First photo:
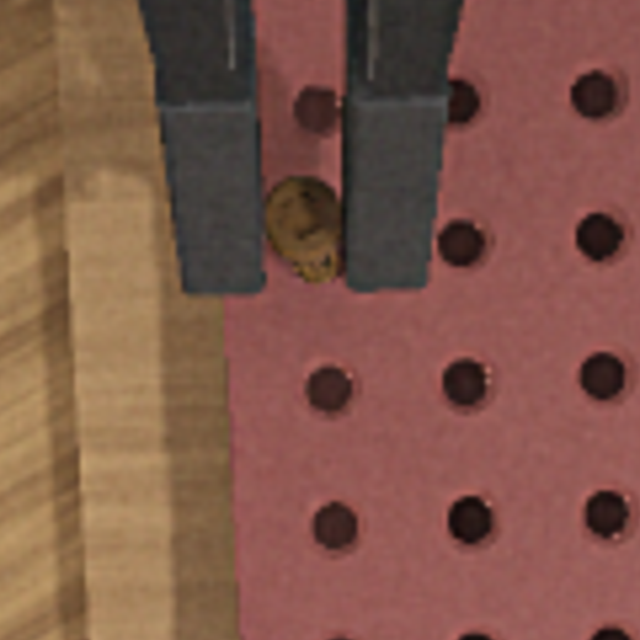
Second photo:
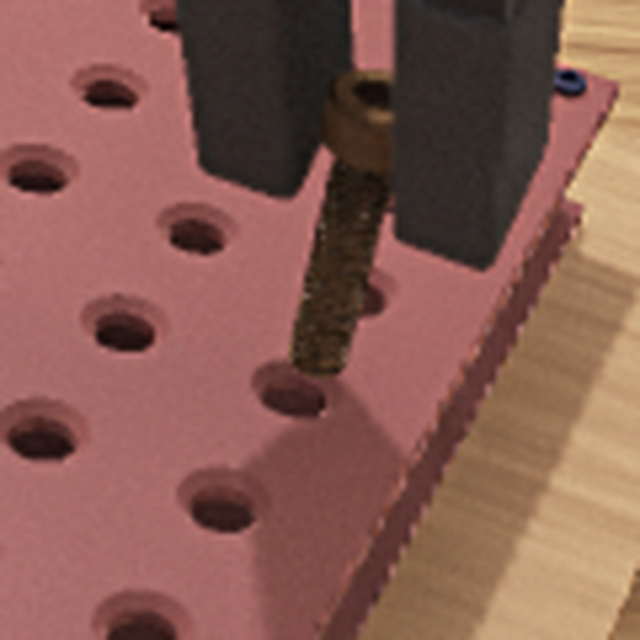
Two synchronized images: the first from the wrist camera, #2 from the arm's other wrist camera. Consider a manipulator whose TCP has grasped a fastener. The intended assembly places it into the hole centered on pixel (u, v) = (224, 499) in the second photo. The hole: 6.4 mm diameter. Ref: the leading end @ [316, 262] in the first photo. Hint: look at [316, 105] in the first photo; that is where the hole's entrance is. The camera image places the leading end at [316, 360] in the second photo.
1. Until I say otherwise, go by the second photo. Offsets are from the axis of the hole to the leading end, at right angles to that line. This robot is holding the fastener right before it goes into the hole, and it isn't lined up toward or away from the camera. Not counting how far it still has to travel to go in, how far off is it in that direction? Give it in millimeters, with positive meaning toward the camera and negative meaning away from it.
-20 mm
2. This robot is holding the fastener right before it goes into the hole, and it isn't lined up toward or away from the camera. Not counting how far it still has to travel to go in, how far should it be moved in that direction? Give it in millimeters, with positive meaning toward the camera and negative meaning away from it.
+20 mm
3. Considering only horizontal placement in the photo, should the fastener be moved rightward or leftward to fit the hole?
It should be moved leftward.
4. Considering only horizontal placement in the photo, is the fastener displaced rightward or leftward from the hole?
It's displaced rightward.
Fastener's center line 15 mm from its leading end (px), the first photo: [309, 240]
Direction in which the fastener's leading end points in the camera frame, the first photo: [0.05, -0.09, 0.99]
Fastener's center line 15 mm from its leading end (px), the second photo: [347, 234]
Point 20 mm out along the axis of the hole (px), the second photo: [253, 327]
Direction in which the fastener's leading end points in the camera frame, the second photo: [-0.22, 0.63, 0.74]
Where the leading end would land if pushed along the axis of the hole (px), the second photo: [312, 378]
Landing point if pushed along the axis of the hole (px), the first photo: [316, 265]
